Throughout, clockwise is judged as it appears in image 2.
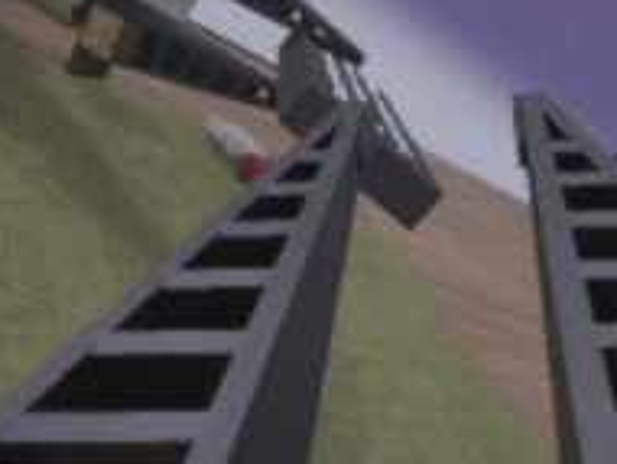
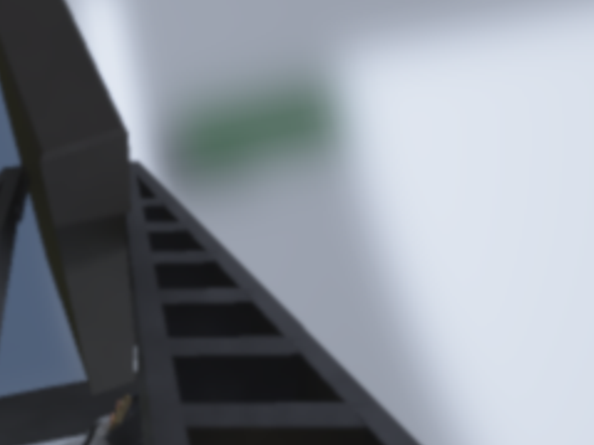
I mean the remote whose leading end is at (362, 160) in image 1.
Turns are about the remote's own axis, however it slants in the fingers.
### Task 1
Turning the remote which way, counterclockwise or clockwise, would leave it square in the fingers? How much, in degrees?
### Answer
18° clockwise
